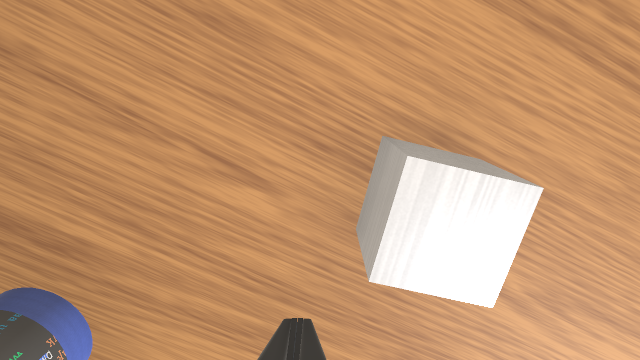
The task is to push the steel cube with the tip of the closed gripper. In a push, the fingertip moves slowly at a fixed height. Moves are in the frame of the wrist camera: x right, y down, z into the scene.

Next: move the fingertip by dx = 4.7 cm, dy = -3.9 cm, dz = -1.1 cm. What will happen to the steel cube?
It slides, and turns counterclockwise by about 15° (seen from above).

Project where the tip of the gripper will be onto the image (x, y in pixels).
[421, 231]

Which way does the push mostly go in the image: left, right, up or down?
right
